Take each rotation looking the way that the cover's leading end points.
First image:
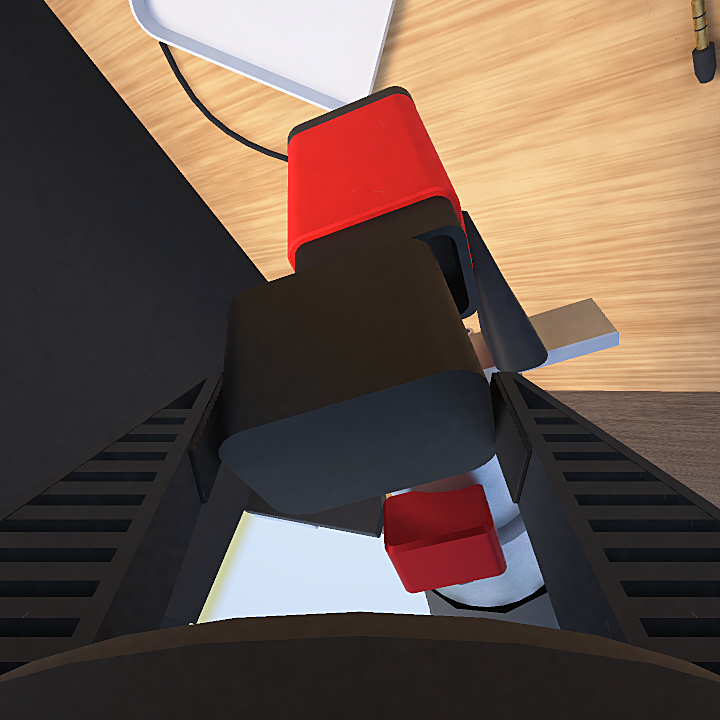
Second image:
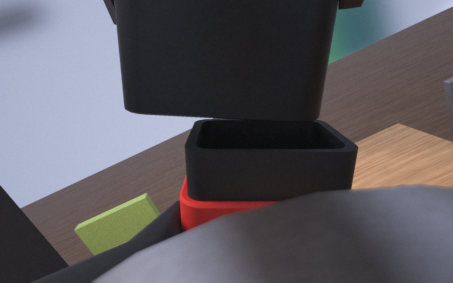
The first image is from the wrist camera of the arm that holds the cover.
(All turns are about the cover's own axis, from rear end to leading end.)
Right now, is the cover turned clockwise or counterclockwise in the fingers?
counterclockwise
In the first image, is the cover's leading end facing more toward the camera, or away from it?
away
